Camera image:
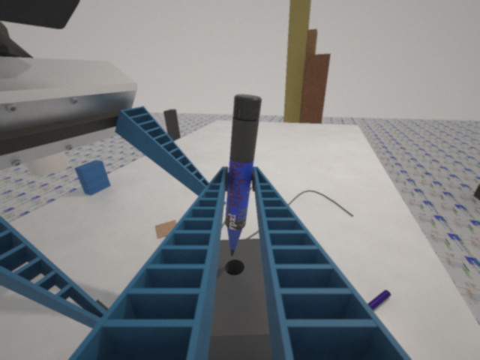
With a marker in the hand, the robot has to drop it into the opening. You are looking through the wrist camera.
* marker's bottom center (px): (232, 255)
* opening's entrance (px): (234, 267)
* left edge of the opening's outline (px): (224, 268)
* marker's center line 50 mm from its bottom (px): (237, 205)
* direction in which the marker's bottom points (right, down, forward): [-0.09, 0.88, 0.46]
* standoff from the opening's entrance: 10 mm
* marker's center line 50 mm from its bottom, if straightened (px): (228, 204)
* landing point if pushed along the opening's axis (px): (232, 263)
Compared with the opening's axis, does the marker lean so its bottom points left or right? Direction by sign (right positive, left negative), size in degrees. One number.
-7.0
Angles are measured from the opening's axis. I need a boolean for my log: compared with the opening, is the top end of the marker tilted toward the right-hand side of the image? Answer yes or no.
yes
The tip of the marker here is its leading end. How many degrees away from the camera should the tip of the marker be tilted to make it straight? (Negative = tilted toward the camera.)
-1.7°
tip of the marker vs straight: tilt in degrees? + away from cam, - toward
+1.7°
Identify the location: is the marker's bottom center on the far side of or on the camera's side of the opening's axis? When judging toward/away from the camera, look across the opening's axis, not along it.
far side
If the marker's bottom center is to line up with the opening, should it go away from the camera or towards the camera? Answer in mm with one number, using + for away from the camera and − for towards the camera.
-4
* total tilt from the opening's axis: 7.3 degrees
